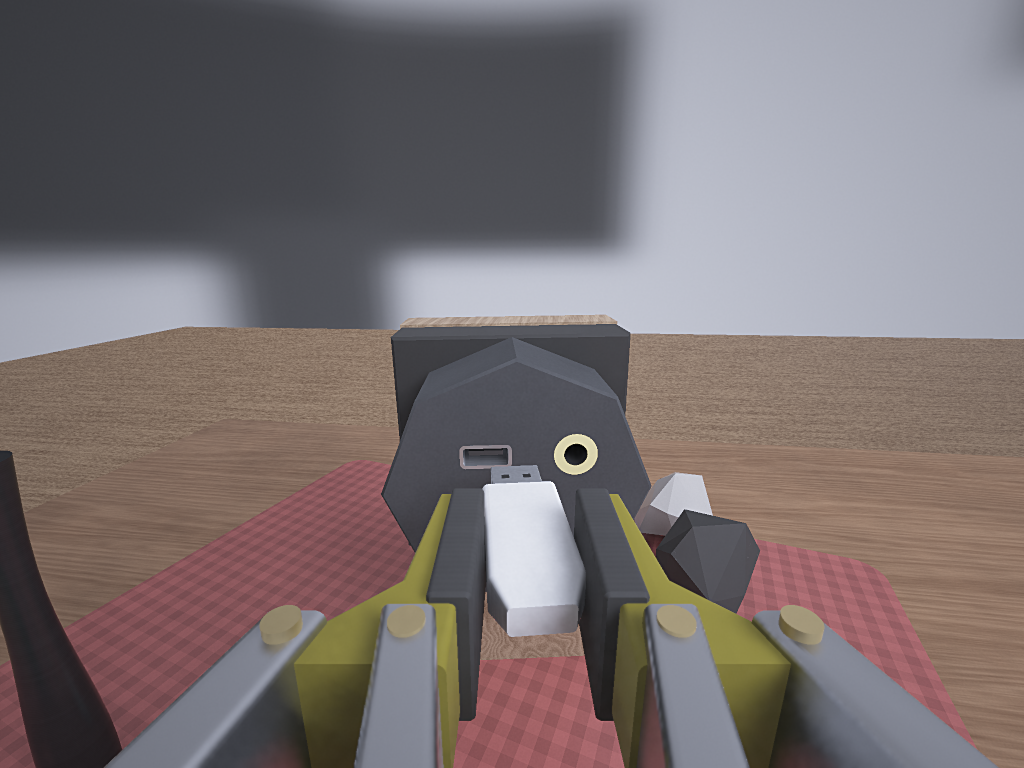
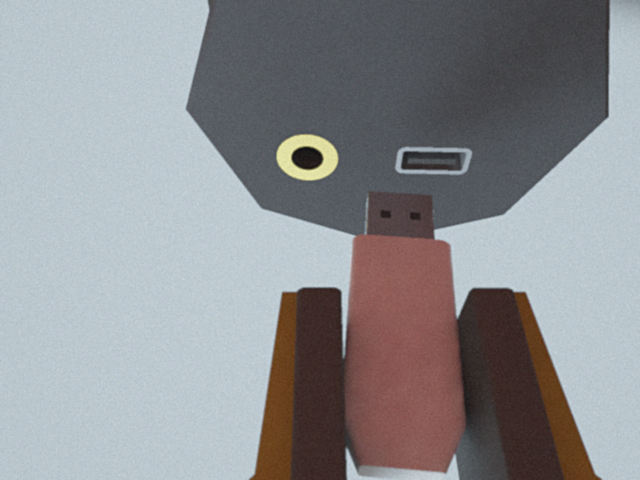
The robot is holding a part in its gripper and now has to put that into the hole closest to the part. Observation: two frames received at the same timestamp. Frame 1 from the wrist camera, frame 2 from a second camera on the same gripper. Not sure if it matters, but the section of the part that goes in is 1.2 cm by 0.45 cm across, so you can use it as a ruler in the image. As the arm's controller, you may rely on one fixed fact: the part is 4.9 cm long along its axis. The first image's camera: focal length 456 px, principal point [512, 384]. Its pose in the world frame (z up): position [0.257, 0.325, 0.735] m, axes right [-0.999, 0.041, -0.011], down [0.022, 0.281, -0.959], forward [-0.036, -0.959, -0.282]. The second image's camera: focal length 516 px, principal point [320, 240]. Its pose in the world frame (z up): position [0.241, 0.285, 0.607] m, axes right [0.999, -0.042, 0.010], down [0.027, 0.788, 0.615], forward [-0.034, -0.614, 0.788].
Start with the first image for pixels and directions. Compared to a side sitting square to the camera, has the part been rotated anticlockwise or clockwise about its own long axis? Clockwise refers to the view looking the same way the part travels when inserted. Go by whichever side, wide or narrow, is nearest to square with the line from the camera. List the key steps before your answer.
Across its tip, its midline runs from [490, 474] to [536, 472]
Square to the camera, that would run from [491, 478] to [536, 468]
So it's rolled about 10° clockwise
Answer: Clockwise

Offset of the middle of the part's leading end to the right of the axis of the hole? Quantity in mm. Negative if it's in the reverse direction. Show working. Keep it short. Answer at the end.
Tip at [513, 473], hole at [485, 457]
Gap along the axis ≈ 10.7 mm
Pushed straight in, it lands at [512, 455]
Its miss has a component of 26.4 px to the right
Scale that way ≈ 3.56 px/mm
Offset = 26.4 / 3.56 = 7.4 mm
Answer: 7.4

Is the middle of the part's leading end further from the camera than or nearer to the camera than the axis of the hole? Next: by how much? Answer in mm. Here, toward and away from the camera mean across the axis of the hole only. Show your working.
The first image: tip at [513, 473], hole at [485, 457]
The second image: tip at [398, 200], hole at [432, 160]
Let g be the gap along the axis, d the offset away from the first image's camera, and s the offset to the right in the first image
s ≈ 7.4 mm
In the first image it looks 4.0 mm out along the axis: 0.43 g + 0.9 d - 0.06 s = 4.0
In the second image it looks 6.3 mm out along the axis: 0.7 g - 0.7 d - 0.17 s = 6.3
Solving: g = 10.6 mm, d = -0.1 mm
Answer: Nearer, 0.1 mm
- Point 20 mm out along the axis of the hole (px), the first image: [484, 493]
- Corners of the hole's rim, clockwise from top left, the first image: [462, 449], [508, 447], [508, 464], [463, 466]
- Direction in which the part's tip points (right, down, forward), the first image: [-0.09, -0.28, 0.96]
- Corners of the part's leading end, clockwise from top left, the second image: [368, 189], [432, 194], [428, 210], [366, 206]
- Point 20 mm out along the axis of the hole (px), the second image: [443, 238]
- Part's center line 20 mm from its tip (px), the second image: [399, 289]
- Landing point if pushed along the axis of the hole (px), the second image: [396, 161]

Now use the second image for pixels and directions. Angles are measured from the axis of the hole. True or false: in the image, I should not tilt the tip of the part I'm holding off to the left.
False

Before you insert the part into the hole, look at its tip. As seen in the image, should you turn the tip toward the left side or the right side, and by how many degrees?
The left side, 3 degrees
